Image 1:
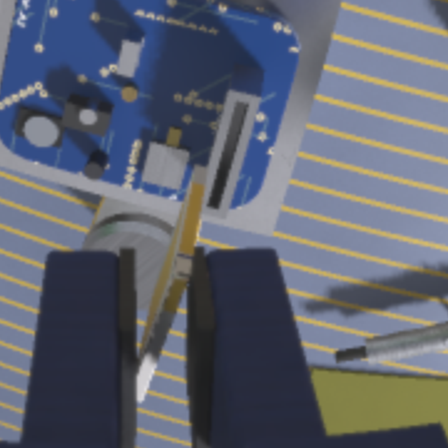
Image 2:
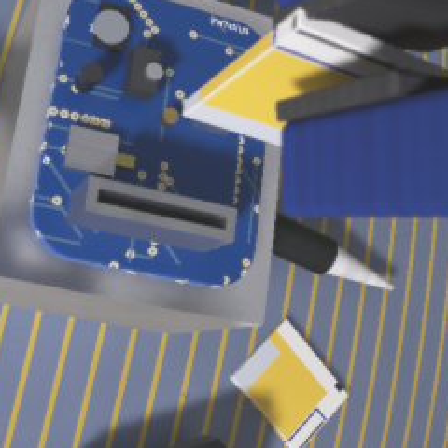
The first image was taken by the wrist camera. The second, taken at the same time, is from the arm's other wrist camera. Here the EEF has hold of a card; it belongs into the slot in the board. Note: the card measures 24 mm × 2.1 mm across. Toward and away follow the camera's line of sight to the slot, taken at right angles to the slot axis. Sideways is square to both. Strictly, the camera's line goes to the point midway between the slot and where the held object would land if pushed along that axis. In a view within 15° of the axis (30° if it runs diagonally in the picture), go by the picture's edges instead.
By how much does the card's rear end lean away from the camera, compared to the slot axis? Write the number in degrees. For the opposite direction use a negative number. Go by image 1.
0

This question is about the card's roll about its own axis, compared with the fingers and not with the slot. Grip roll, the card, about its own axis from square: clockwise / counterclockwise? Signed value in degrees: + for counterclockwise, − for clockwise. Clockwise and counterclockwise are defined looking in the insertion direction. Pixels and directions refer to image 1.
-14

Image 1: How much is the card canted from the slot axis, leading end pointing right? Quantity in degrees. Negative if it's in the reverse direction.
-1

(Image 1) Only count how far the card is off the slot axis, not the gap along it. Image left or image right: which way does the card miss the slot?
Image left

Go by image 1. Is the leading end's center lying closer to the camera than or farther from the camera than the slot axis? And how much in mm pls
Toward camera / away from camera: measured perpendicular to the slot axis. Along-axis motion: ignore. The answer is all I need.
2.3 mm closer

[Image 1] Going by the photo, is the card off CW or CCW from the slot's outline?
It's off 3° CW.
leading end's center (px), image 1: (181, 225)
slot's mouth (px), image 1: (227, 156)
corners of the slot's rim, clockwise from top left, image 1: (236, 100), (249, 103), (218, 209), (206, 206)
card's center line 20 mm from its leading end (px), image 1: (167, 294)
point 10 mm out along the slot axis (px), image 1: (222, 181)
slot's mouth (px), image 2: (163, 209)
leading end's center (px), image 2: (261, 133)
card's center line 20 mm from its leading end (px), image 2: (337, 90)
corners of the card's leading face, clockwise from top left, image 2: (184, 101), (333, 149), (331, 163), (181, 115)
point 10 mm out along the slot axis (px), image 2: (185, 198)
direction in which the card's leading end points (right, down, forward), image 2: [-0.21, 0.19, 0.96]
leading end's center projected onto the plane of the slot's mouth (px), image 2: (178, 183)
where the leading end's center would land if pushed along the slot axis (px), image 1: (202, 141)

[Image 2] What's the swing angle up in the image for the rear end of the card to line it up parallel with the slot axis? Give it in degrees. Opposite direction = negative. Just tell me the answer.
1
